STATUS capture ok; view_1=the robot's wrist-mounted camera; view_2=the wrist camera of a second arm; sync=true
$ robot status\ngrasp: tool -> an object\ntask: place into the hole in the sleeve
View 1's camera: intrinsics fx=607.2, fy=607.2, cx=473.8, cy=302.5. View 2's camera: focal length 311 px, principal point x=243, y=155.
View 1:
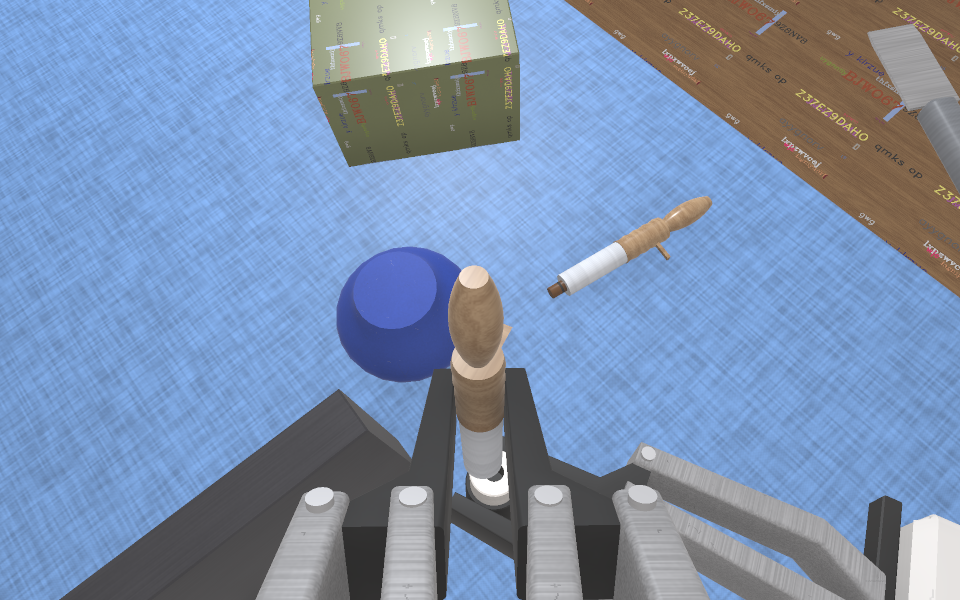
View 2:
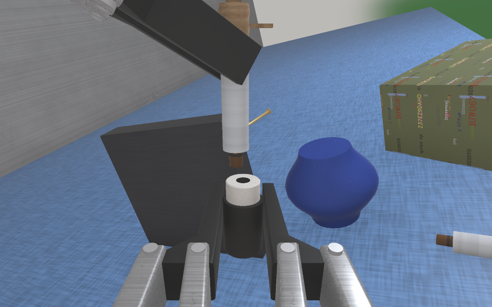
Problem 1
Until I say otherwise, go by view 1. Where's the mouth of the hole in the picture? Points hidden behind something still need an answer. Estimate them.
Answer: x=494, y=471

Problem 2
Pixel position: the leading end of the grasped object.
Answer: x=483, y=470

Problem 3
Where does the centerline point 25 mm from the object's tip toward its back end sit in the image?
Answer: x=481, y=434

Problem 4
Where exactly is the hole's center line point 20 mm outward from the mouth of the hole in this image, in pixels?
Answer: x=495, y=445

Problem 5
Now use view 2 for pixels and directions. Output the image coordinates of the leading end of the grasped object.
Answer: x=236, y=165

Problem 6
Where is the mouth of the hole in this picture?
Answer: x=243, y=180

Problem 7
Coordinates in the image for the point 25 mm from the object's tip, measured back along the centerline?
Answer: x=235, y=108

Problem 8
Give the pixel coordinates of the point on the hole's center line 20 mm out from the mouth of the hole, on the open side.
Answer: x=243, y=135

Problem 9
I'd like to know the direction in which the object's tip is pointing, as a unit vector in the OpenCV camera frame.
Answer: [0.01, 0.95, 0.32]

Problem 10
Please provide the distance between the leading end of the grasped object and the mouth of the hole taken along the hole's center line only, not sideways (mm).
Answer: 6

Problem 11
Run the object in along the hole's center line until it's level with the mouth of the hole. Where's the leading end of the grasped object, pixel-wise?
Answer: x=236, y=178

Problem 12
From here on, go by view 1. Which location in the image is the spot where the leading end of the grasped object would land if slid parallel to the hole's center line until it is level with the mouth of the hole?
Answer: x=483, y=477

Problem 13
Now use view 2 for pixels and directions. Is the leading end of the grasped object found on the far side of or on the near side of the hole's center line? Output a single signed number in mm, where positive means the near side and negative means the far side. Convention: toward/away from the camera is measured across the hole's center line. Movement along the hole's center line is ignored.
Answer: -2

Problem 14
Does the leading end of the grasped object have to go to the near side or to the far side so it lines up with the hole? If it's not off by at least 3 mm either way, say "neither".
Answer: neither

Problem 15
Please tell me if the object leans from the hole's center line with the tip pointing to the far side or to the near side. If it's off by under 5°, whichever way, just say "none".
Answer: none

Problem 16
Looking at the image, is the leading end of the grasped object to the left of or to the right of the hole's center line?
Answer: left

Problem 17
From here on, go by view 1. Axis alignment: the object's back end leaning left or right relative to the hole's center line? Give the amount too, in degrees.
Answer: 1° left
